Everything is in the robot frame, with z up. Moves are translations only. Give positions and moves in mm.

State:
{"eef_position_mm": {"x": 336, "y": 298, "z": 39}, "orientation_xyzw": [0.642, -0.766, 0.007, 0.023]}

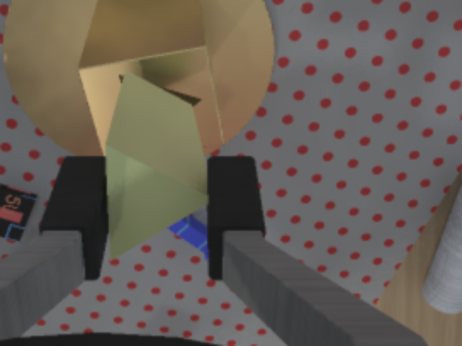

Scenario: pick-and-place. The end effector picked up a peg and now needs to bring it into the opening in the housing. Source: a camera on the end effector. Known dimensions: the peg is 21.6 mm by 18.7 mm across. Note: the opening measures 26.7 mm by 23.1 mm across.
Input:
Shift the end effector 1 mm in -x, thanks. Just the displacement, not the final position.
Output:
{"x": -1, "y": 0, "z": 0}
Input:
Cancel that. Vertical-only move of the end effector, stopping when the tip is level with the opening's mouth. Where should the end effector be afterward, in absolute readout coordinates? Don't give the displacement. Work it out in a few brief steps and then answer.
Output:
Now at {"x": 336, "y": 298, "z": 39}
Move by {"x": 0, "y": 0, "z": -10}
x: 336 + 0 = 336
y: 298 + 0 = 298
z: 39 - 10 = 29
So: {"x": 336, "y": 298, "z": 29}
